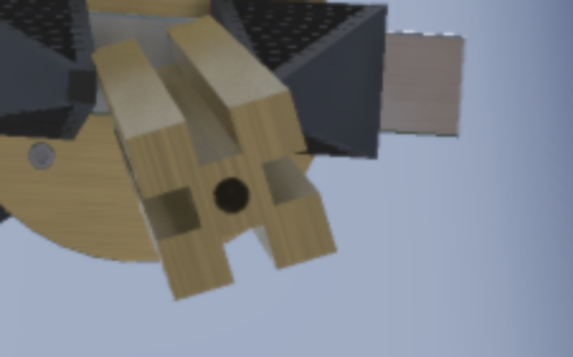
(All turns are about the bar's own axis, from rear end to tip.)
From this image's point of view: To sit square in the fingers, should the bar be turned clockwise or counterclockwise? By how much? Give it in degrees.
clockwise, 20.6 deg
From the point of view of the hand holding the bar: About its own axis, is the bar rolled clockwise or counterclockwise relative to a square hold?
clockwise
